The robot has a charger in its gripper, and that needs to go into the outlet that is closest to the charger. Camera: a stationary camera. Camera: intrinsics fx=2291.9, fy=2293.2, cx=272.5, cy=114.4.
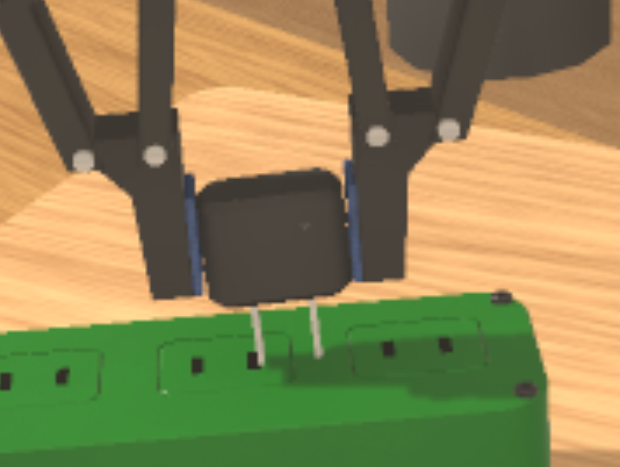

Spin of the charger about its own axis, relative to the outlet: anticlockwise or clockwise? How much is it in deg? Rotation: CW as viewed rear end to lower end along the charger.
0°
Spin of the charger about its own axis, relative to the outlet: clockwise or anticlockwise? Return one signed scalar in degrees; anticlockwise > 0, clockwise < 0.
0
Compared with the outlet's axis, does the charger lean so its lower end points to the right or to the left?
right
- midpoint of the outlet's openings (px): [225, 362]
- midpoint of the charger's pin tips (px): [290, 355]
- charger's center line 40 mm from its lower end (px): [268, 190]
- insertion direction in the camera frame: [0.08, 0.91, 0.40]
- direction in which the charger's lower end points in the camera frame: [0.12, 0.92, 0.36]
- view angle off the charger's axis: 63°
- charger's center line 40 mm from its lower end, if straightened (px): [276, 192]
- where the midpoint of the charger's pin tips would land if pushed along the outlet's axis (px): [290, 360]
